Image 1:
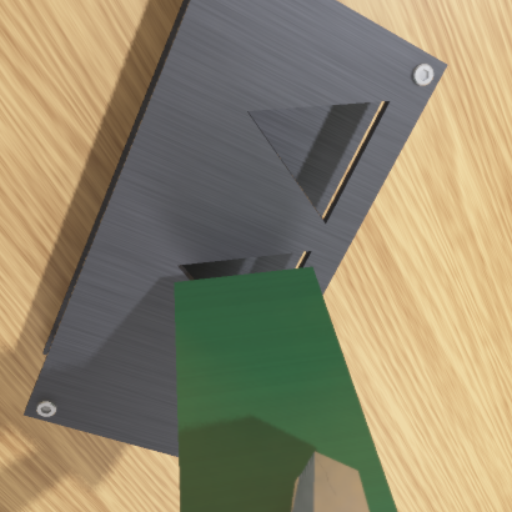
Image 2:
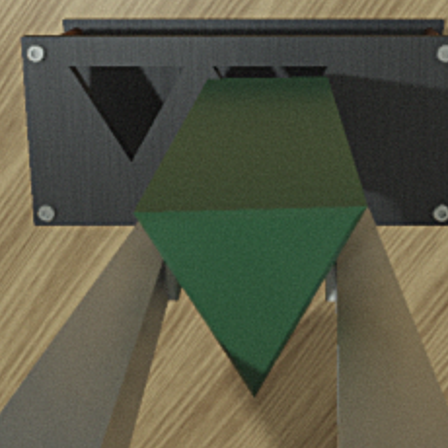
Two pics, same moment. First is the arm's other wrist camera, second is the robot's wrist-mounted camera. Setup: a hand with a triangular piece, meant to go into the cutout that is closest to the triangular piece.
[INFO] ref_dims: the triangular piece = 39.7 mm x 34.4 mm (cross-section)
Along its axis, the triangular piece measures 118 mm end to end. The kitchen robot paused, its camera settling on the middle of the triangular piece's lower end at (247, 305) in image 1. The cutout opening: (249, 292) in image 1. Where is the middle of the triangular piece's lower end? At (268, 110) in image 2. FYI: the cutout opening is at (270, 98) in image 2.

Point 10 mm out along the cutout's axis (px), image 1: (252, 307)
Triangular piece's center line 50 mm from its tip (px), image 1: (267, 412)
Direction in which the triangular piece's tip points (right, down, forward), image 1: [-0.22, -0.54, 0.81]
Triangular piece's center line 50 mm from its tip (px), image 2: (263, 155)
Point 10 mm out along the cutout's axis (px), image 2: (268, 106)
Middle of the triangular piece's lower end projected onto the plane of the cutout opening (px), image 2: (270, 102)
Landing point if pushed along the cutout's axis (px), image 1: (245, 291)

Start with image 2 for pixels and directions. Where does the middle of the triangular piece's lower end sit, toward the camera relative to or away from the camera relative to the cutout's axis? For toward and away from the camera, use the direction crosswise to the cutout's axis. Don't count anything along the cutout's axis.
Away

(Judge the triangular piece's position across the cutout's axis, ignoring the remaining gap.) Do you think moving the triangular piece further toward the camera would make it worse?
No

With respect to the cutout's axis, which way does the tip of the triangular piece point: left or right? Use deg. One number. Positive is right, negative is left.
-3

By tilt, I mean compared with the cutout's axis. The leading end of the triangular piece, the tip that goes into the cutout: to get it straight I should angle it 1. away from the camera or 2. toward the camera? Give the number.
2

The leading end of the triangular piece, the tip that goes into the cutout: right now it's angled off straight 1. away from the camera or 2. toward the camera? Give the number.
1
